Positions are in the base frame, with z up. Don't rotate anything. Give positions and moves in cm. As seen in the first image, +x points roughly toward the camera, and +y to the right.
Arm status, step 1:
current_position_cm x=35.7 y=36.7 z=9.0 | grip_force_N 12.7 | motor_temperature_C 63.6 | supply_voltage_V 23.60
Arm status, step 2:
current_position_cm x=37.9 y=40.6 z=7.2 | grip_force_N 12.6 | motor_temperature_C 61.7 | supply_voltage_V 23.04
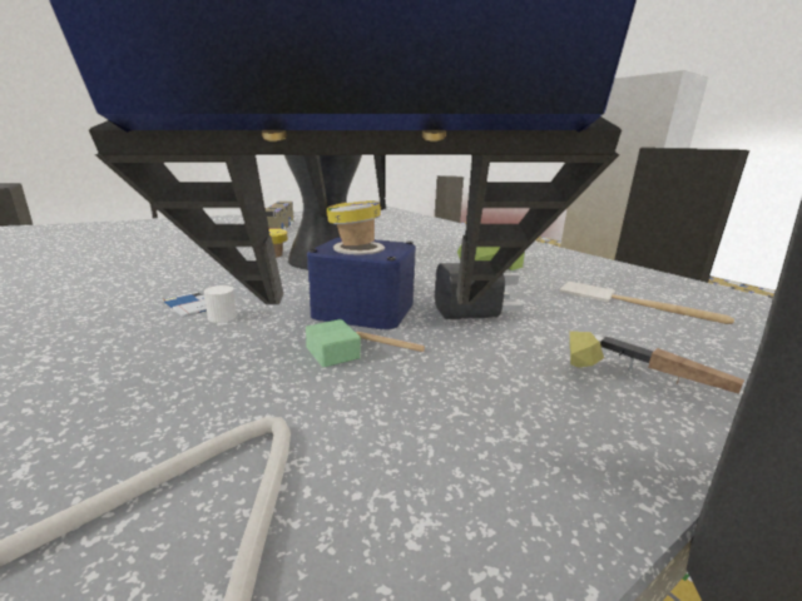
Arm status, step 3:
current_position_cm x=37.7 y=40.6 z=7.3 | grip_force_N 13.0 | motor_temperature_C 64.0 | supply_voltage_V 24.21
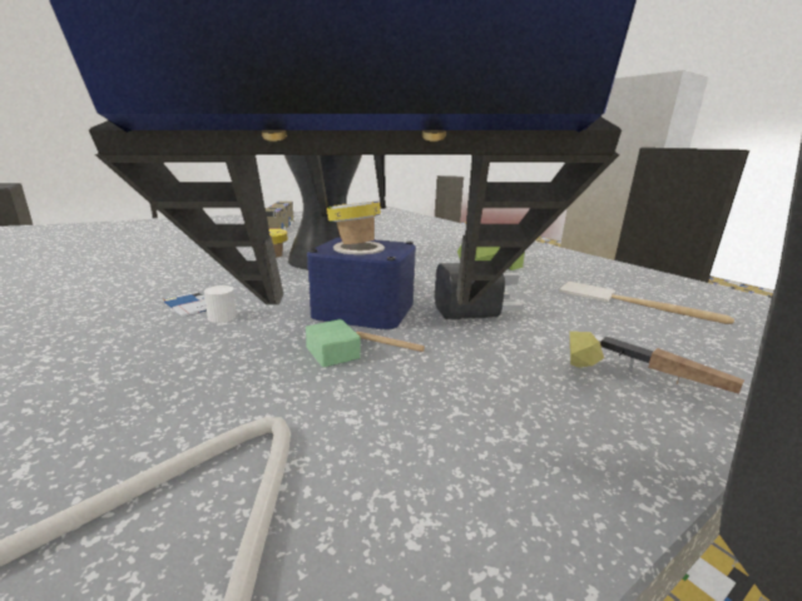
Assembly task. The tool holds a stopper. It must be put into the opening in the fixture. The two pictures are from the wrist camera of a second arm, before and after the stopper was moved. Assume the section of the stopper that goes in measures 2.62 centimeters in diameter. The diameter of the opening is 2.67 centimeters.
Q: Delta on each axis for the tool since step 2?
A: x=-0.2 y=0.0 z=0.1
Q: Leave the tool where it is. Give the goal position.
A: x=37.7 y=40.6 z=7.3
